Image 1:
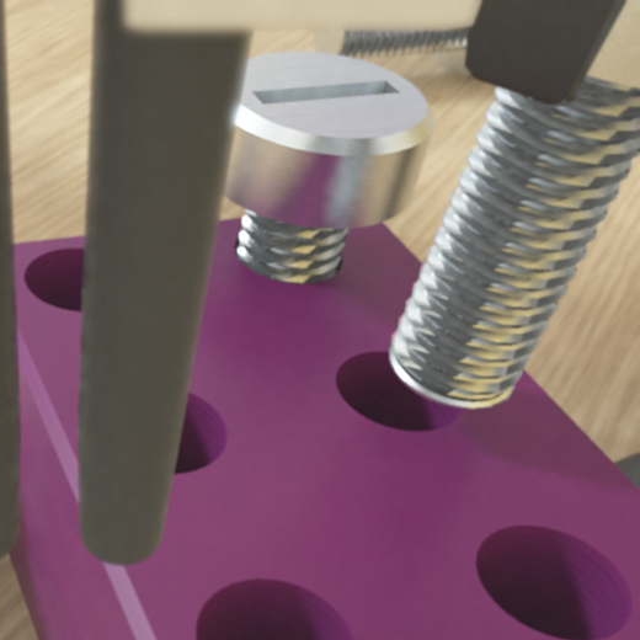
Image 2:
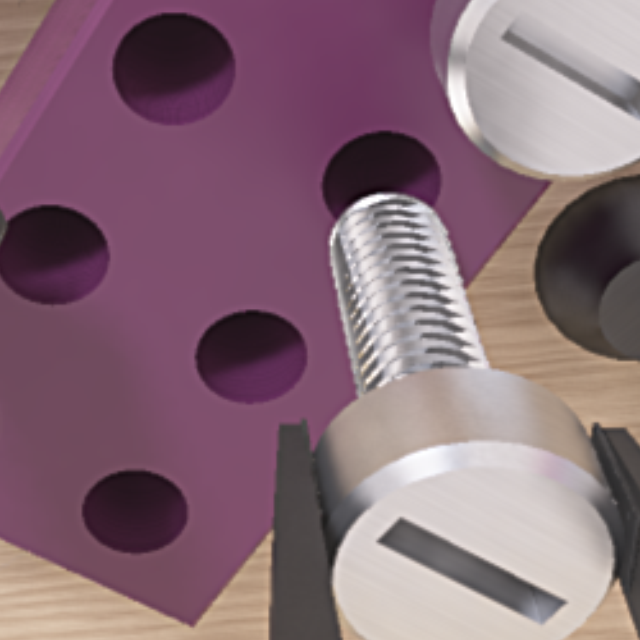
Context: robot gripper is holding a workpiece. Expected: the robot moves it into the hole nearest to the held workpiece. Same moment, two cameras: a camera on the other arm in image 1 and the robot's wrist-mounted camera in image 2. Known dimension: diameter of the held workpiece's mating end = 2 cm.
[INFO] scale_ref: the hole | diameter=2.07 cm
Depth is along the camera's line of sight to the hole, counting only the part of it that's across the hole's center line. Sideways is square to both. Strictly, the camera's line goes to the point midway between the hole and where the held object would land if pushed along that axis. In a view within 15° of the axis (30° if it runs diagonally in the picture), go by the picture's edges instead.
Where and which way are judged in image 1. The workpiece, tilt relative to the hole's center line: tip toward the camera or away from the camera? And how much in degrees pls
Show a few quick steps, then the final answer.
If it were straight, the workpiece would be seen about 55° from end-on
It's seen about 55° from end-on
Its back end leans 55 - 55 = 0°
Answer: 0°
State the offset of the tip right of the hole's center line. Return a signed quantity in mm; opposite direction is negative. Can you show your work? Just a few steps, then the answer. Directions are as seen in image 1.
Tip at [448, 370], hole at [398, 389]
Gap along the axis ≈ 7.8 mm
Pushed straight in, it lands at [434, 407]
Its miss has a component of 39.3 px right
Scale that way ≈ 6.39 px/mm
Offset = 39.3 / 6.39 = 6.2 mm
Answer: 6.2
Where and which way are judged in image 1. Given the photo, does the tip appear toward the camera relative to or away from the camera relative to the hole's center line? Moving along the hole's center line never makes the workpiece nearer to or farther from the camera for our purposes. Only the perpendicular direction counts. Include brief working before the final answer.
Image 1: tip at [448, 370], hole at [398, 389]
Image 2: tip at [386, 239], hole at [381, 184]
Let g be the gap along the axis, d the offset away from image 1's camera, and s the offset to the right in image 1
s ≈ 6.1 mm
In image 1 it looks 5.1 mm out along the axis: 0.81 g + 0.59 d - 0.01 s = 5.1
In image 2 it looks -1.9 mm across the axis (right is positive): 1.0 d - 0.03 s = -1.9
Solving: g = 7.6 mm, d = -1.7 mm
Answer: toward
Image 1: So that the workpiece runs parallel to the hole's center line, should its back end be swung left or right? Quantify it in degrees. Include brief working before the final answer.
Tip at [448, 370]
50 mm back along its center line: [591, 68]
If it were straight, that would be at [568, 60]
The difference has a component of 24.5 px right
At about 8.51 px/mm, that's 24.5 / 8.51 = 2.9 mm
Its back end leans asin(2.9 / 50) = 3° that way, so its tip points left
Answer: 3° left
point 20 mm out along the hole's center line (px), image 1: [434, 288]
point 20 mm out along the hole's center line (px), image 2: [400, 244]
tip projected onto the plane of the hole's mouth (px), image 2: [379, 216]
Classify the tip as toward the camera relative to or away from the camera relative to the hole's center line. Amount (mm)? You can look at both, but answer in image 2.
6.1 mm away
